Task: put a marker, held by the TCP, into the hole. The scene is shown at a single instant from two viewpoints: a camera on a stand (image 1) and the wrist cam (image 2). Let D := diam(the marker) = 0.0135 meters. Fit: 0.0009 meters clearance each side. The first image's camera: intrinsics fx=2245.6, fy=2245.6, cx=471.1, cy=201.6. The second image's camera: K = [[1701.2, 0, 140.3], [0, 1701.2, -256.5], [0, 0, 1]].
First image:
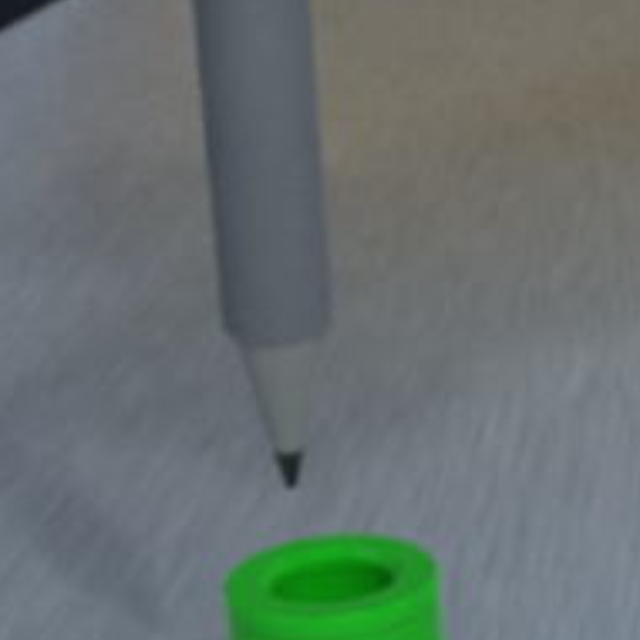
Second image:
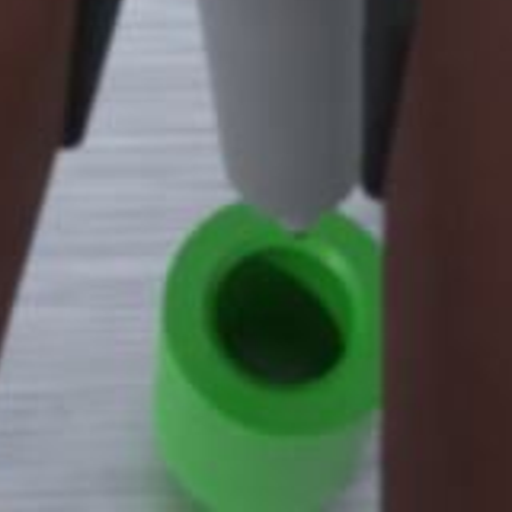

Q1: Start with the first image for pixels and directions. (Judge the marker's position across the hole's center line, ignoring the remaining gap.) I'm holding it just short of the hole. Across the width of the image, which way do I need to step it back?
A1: To the right.
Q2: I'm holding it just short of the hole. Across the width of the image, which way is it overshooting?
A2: To the left.
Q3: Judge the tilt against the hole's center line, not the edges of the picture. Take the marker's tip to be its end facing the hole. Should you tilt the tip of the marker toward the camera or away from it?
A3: toward
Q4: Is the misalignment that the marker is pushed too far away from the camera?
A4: Yes
